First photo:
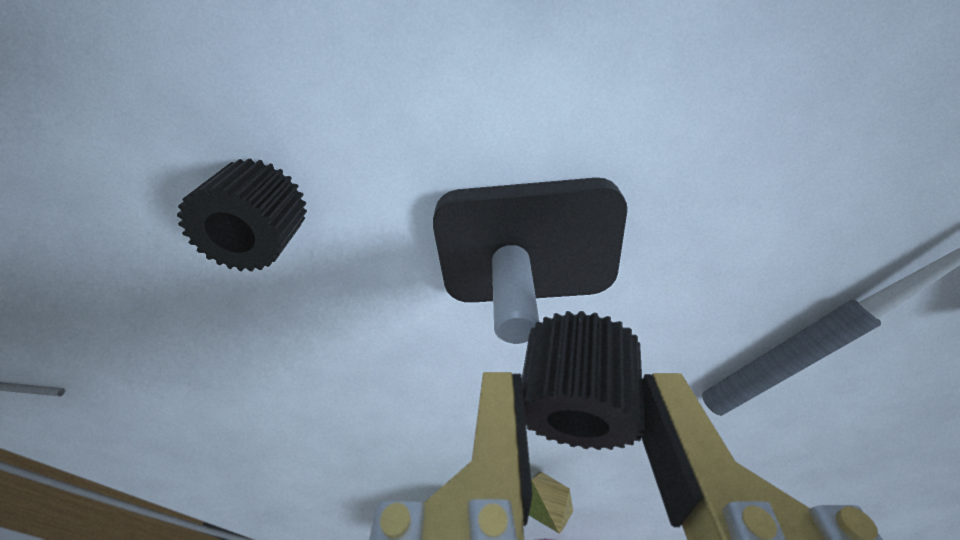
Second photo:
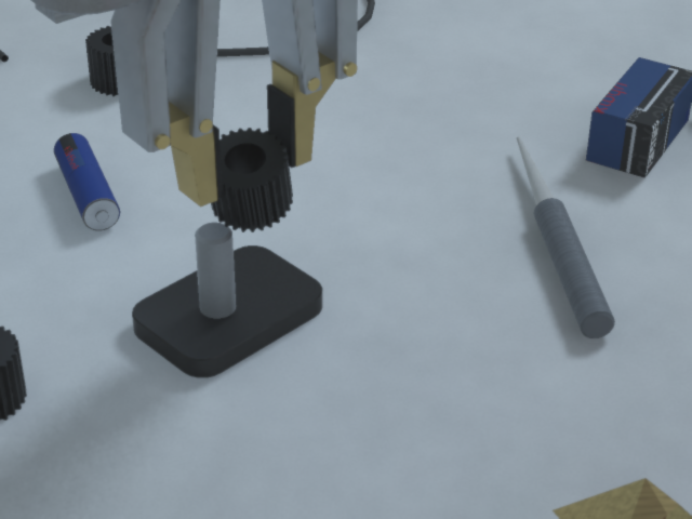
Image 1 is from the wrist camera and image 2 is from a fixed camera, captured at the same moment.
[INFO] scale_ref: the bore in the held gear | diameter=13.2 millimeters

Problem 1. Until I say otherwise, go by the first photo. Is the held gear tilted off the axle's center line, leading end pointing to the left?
No

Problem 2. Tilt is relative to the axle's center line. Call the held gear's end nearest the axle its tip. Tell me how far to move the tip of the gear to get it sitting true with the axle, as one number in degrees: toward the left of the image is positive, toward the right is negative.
14°

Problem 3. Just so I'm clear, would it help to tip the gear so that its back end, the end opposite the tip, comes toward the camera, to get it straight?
Yes

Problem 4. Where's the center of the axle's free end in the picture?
(517, 331)

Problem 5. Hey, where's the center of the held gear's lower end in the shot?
(582, 344)

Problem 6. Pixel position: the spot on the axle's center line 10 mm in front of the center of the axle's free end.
(520, 361)

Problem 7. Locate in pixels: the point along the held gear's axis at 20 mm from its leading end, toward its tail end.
(577, 421)

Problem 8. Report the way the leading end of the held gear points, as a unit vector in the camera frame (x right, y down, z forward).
[0.22, -0.72, 0.66]

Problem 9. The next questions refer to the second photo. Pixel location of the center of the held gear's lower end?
(252, 200)

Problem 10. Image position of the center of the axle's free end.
(213, 230)

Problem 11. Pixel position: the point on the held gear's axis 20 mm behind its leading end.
(245, 159)

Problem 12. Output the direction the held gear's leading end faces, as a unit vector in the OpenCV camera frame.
[0.06, 0.61, 0.79]

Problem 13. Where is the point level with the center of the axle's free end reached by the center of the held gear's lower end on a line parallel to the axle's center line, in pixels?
(252, 212)

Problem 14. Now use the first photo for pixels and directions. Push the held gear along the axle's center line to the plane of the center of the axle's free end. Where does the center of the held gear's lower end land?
(578, 330)

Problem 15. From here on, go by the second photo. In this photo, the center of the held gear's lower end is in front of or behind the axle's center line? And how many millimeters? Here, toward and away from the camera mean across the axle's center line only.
Behind, 9.3 mm

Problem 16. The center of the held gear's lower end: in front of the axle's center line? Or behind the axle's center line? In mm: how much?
Behind, 9.3 mm
